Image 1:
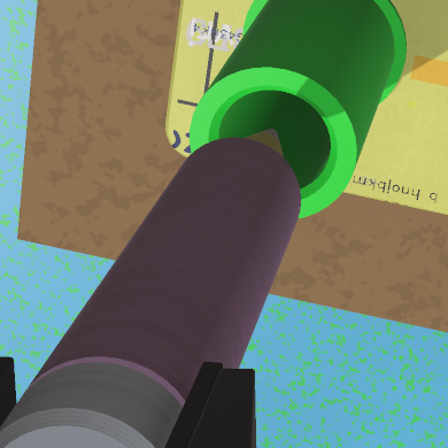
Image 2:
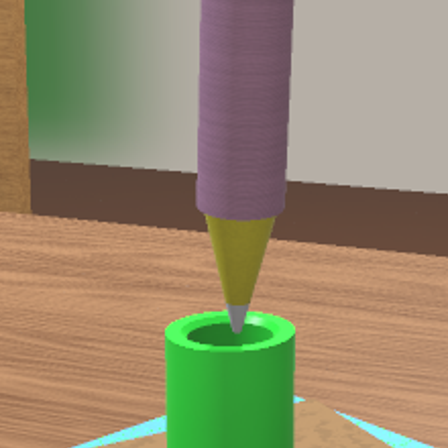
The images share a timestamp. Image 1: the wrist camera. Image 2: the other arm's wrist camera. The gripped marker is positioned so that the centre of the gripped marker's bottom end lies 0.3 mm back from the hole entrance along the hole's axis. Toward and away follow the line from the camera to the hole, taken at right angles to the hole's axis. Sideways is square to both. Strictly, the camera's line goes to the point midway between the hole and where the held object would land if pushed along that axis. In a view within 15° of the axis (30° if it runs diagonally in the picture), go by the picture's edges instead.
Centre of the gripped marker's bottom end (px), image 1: (271,133)
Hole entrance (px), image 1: (272,145)
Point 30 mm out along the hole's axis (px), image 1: (220,247)
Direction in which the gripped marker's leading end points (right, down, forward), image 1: [0.01, -0.22, 0.97]
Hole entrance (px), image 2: (230,330)
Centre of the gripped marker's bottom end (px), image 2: (236,331)
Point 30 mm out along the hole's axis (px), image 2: (230,181)
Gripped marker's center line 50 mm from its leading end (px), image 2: (244,85)
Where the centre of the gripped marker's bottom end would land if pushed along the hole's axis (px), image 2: (236,332)
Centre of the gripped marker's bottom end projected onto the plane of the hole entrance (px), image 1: (272,133)
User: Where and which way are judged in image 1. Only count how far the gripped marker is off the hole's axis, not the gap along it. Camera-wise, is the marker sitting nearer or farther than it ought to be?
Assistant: nearer
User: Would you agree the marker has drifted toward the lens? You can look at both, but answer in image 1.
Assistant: Yes
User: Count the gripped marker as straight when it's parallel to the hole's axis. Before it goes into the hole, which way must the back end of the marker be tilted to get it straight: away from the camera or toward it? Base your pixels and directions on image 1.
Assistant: The back end must be tilted 8° away from the camera.
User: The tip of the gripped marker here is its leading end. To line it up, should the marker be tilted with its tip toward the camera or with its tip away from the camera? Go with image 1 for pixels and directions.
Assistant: Tilt it 8° with its tip toward the camera.
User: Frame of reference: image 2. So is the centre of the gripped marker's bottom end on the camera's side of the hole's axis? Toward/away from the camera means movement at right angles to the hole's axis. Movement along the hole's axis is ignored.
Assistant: Yes
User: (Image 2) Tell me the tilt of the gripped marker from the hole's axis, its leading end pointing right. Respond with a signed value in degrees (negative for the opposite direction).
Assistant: -2
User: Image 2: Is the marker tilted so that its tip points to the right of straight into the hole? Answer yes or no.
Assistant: no
